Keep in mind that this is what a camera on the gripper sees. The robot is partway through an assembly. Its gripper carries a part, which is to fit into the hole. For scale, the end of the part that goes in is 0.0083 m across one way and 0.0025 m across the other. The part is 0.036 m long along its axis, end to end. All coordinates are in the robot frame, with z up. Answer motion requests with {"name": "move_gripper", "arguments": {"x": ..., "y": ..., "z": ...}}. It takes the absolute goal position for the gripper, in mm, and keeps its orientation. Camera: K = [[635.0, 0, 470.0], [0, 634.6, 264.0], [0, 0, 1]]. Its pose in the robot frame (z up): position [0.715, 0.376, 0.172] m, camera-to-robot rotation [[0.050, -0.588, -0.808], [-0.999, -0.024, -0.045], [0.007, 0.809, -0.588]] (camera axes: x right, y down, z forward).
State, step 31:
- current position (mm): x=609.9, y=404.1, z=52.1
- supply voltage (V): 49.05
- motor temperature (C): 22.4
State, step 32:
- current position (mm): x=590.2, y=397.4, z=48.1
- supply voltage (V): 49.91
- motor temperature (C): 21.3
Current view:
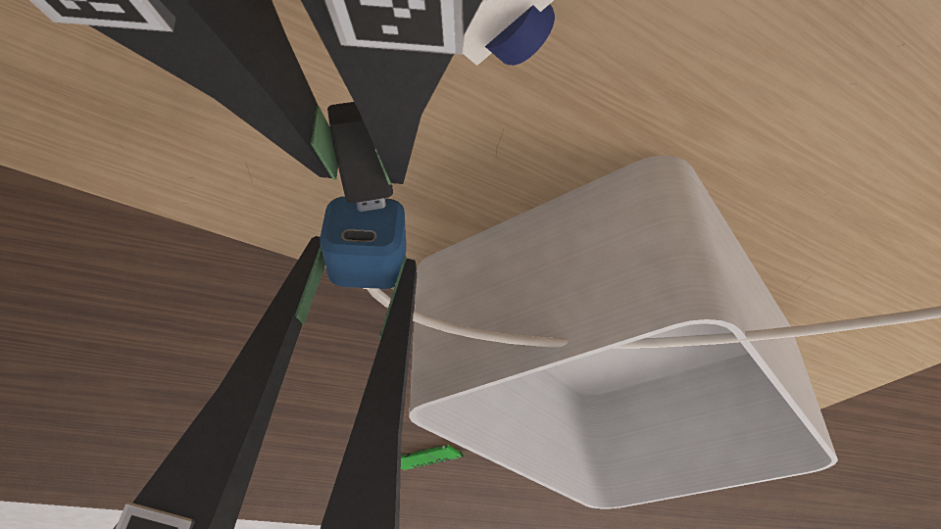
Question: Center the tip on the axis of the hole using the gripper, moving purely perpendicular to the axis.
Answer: {"name": "move_gripper", "arguments": {"x": 590.0, "y": 400.4, "z": 57.1}}

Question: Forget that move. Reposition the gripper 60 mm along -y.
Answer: {"name": "move_gripper", "arguments": {"x": 590.2, "y": 337.4, "z": 48.1}}

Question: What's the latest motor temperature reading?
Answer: 21.3 C
